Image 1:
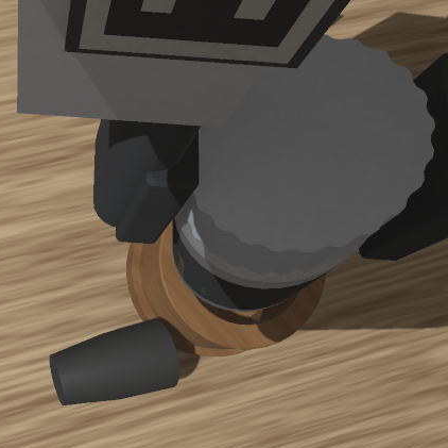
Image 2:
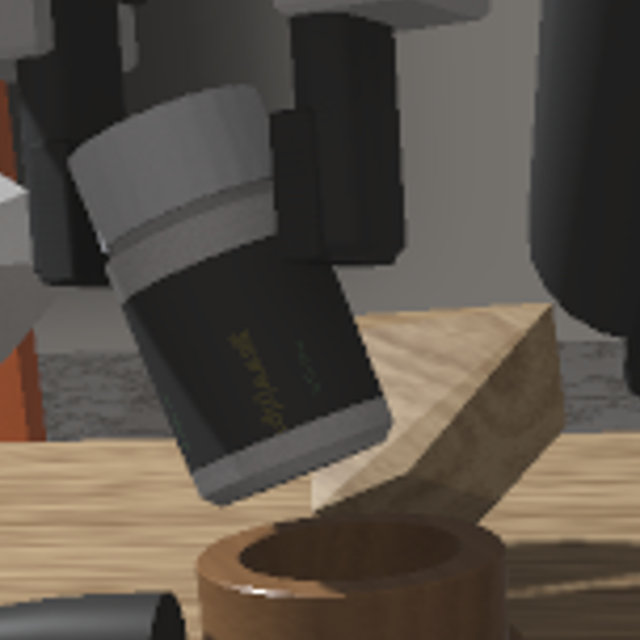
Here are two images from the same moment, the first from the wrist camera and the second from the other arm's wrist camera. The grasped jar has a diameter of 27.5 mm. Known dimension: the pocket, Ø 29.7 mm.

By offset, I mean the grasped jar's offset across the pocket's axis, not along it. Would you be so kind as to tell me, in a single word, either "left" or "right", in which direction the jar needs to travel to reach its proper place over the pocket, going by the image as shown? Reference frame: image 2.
right

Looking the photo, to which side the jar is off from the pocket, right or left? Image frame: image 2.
Left

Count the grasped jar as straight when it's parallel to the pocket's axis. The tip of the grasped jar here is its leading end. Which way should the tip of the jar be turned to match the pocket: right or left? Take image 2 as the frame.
Left

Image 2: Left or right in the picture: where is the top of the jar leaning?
Left

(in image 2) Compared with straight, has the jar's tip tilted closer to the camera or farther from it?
Closer to the camera.

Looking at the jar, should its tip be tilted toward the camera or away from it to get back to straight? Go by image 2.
away

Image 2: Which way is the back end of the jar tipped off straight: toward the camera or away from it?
The back end is tipped away from the camera.

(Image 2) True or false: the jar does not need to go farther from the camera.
True

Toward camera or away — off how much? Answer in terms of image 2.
3.7 mm away from the camera.
